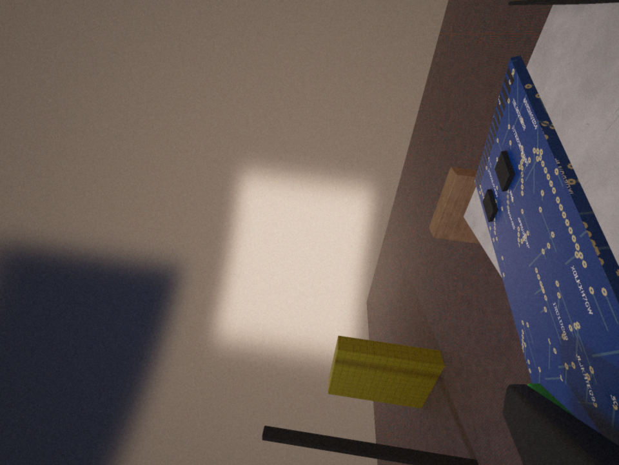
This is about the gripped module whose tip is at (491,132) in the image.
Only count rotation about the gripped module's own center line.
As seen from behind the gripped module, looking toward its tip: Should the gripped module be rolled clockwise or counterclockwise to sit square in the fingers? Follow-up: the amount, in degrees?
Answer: Clockwise, 18°
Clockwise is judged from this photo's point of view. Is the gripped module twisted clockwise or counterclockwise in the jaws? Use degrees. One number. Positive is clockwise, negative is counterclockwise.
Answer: -18
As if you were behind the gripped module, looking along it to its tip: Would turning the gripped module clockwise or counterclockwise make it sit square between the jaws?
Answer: Clockwise
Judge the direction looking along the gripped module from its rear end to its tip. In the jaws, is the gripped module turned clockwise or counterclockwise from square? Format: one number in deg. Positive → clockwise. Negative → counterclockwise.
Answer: -18
